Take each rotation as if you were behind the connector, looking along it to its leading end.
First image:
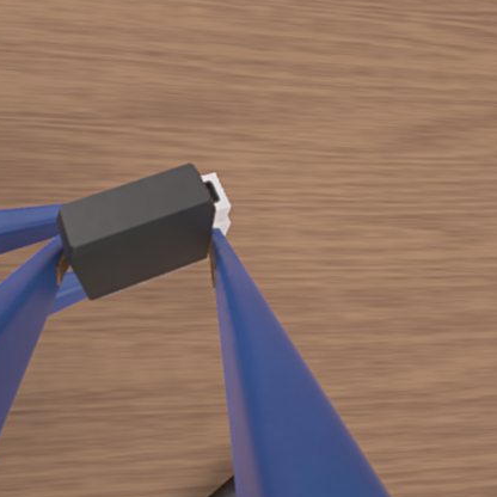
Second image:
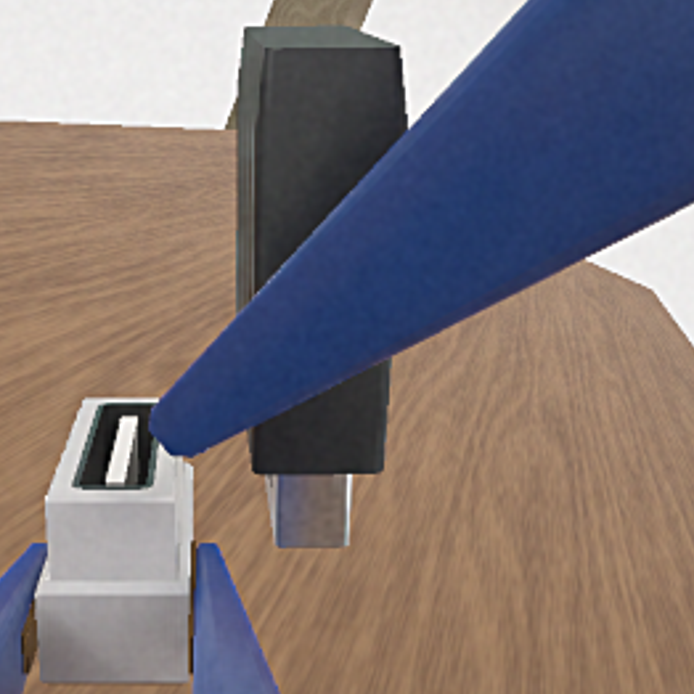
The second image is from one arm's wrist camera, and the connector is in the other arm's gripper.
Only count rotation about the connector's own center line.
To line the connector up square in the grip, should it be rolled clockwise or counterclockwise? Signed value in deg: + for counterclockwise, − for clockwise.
-22
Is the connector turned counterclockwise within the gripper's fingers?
Yes
